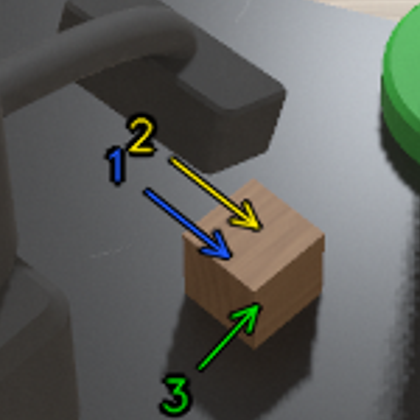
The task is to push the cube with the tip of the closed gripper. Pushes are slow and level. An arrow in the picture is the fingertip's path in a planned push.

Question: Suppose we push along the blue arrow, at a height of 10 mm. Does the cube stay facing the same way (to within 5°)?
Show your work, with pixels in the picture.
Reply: The push goes from [147, 191] to [227, 255].
In the picture, it goes mostly right.
The center of mass is at [253, 263]. Projected to the push's height, it's at [253, 276].
The push's line passes through the center of mass.
Pushing right, through the center of mass, slides it with almost no turn.
Answer: Yes
